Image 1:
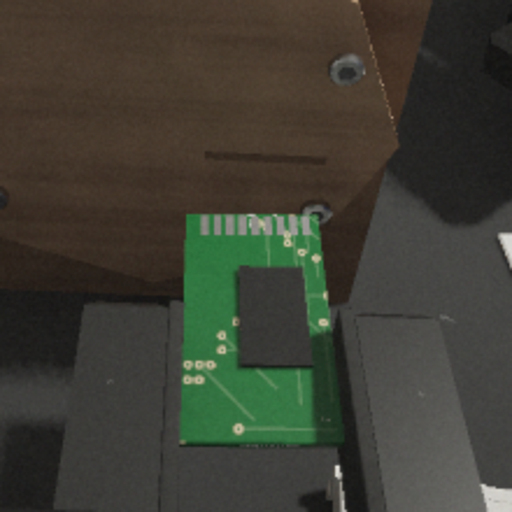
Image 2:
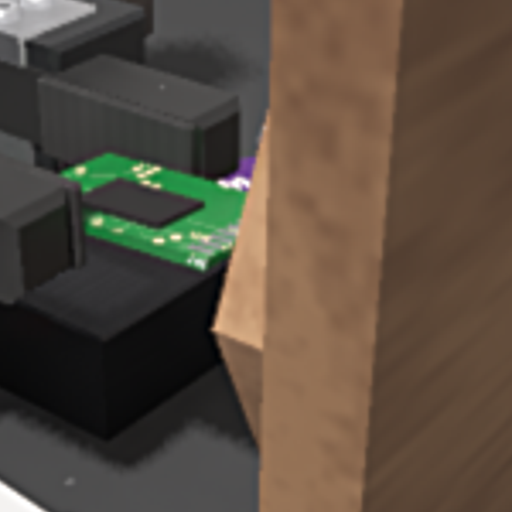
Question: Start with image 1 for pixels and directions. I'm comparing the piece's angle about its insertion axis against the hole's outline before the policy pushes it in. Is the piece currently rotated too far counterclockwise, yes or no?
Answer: Yes.
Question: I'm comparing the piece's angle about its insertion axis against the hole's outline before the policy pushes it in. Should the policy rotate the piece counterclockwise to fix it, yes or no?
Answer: No.
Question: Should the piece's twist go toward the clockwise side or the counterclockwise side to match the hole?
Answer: clockwise
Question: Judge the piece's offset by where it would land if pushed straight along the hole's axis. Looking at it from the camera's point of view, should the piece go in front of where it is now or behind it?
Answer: behind
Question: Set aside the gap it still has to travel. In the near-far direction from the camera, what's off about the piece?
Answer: It's too near the camera.
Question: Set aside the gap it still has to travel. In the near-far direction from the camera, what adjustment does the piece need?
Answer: Move it farther from the camera.
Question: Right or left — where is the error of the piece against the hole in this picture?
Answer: Left
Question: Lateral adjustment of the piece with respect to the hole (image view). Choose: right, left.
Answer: Right
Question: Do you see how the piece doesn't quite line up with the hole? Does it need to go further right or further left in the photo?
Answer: It needs to go further right.
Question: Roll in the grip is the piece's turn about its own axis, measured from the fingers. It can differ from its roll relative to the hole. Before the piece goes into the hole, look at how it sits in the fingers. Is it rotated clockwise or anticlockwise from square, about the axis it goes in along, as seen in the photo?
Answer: It's rotated anticlockwise from square.
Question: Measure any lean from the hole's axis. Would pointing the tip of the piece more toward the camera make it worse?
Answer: Yes
